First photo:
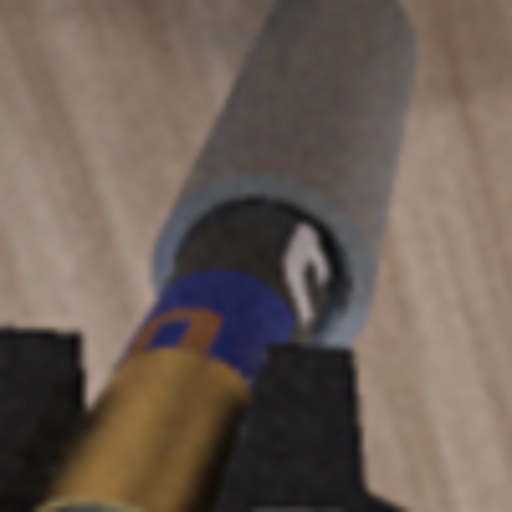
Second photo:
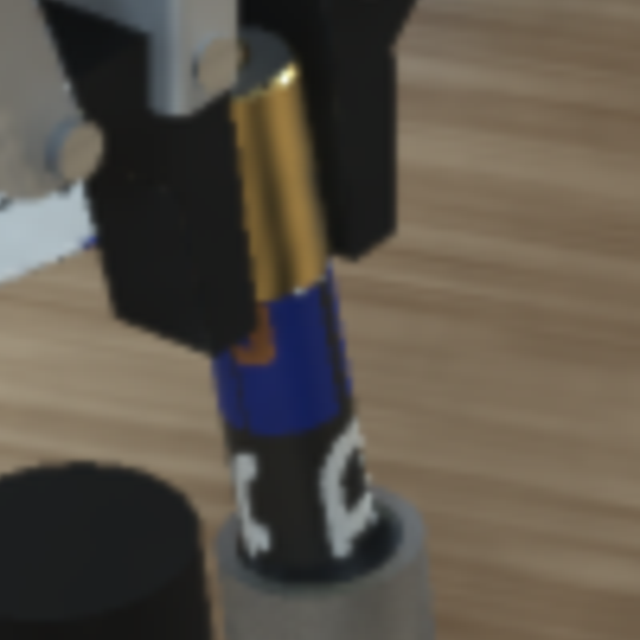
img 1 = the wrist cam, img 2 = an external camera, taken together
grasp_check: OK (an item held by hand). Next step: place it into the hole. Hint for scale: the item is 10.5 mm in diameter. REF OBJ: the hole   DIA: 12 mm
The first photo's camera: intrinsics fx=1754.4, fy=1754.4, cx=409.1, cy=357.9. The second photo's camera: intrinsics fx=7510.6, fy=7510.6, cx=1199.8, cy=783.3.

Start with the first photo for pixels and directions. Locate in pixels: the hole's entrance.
(262,280)

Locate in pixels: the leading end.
(259,269)

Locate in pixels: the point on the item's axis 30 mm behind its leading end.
(162,462)

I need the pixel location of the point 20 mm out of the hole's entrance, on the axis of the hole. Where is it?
(220,405)

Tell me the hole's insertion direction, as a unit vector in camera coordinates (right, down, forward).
[0.06, -0.44, 0.90]

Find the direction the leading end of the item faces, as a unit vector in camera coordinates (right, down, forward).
[0.11, -0.42, 0.90]

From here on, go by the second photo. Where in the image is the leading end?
(308,531)

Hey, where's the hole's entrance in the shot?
(319,538)

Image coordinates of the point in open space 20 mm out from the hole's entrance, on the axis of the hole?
(296,325)

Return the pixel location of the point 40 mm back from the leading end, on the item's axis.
(235,106)

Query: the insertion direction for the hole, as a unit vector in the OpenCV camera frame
[0.02, 0.80, 0.59]

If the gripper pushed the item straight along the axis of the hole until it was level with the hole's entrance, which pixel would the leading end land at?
(308,535)

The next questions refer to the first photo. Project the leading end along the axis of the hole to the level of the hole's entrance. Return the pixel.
(260,267)

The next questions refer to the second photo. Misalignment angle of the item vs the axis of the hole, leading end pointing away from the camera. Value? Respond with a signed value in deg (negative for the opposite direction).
1.4

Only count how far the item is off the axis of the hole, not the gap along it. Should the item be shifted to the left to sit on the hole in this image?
No

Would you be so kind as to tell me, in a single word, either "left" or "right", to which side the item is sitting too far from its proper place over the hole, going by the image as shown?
left

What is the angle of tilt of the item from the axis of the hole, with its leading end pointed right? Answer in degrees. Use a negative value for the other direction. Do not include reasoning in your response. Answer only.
2.8

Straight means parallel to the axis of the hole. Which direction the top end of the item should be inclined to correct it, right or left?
It should be inclined to the right.
